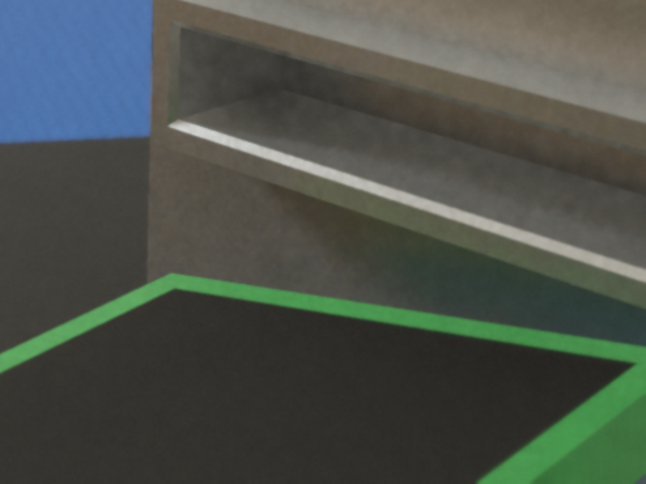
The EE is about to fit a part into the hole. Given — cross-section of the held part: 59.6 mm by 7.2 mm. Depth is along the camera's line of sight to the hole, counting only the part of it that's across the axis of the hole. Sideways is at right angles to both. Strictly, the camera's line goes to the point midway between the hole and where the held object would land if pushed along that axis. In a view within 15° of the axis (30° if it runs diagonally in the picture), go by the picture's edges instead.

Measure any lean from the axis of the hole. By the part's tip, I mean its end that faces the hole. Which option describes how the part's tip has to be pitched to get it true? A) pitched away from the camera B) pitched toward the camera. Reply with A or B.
B
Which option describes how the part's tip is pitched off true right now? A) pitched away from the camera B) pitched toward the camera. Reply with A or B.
A
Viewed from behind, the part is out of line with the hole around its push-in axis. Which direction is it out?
Counterclockwise
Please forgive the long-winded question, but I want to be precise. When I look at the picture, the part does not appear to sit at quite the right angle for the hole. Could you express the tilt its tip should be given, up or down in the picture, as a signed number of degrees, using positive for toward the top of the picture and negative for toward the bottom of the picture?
-3°
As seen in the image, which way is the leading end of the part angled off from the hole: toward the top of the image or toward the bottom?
top
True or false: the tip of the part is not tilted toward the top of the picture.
False
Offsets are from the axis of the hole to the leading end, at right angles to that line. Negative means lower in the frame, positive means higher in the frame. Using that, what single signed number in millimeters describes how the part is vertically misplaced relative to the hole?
-18.9 mm
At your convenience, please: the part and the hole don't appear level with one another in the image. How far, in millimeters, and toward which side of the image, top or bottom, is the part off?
Toward the bottom, 18.9 mm
